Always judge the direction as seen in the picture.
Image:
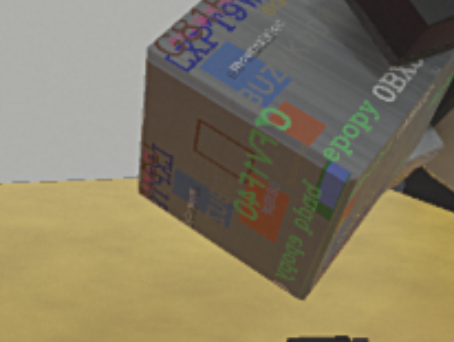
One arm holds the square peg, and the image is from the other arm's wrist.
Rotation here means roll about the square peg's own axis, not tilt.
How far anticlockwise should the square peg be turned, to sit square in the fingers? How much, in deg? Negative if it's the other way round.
-15
